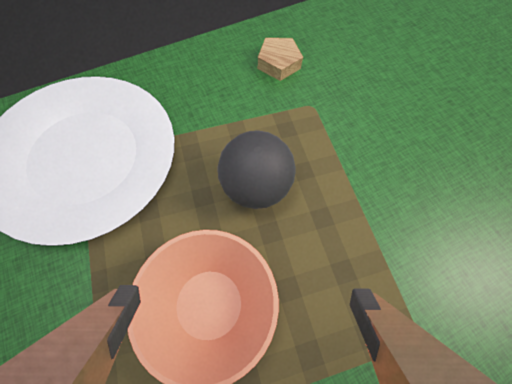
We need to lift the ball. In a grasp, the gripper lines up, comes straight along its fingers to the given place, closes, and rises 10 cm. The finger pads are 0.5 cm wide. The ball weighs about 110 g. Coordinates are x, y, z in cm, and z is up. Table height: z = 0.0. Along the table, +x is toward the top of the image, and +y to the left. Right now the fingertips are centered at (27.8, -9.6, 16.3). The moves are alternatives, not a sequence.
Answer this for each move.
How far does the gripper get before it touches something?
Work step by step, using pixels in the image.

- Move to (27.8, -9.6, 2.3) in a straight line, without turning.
Path of the gripper's tip: (246, 295) to (246, 306)
Height above the table: 16.3 cm to 2.3 cm
Nothing is in the way.
Answer: All the way

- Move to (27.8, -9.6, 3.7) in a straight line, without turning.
Path of the gripper's tip: (246, 295) to (246, 306)
Height above the table: 16.3 cm to 3.7 cm
Nothing is in the way.
Answer: All the way
